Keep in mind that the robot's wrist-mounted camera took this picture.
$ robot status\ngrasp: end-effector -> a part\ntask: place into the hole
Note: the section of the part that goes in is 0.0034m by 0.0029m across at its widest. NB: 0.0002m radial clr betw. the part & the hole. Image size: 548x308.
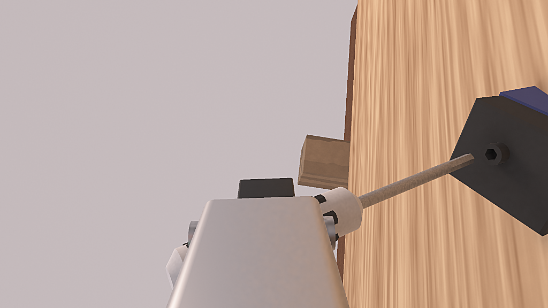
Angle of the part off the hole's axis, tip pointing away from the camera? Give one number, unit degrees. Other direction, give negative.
-6

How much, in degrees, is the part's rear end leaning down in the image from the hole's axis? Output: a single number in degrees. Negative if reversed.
7

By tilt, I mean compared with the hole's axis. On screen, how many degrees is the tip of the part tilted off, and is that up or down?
7°, up

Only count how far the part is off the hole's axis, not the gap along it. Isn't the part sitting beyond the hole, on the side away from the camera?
Yes

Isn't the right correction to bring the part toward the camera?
Yes

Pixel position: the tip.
(470, 158)

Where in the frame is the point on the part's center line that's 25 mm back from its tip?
(409, 182)

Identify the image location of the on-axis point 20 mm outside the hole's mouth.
(447, 164)

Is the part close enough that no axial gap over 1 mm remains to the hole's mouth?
no

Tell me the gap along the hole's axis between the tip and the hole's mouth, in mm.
4.7

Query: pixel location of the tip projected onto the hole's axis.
(481, 156)

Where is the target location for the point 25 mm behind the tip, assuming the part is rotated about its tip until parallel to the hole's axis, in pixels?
(413, 171)

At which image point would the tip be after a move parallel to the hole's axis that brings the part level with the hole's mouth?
(479, 156)
